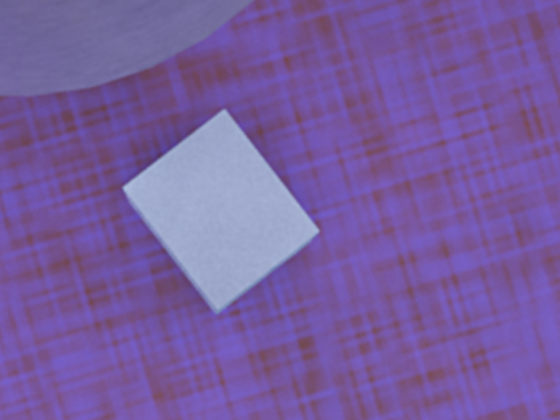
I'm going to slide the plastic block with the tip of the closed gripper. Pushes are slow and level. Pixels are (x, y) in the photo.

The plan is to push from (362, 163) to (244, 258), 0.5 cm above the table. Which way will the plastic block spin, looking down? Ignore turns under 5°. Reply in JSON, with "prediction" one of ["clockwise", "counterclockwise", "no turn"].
{"prediction": "clockwise"}
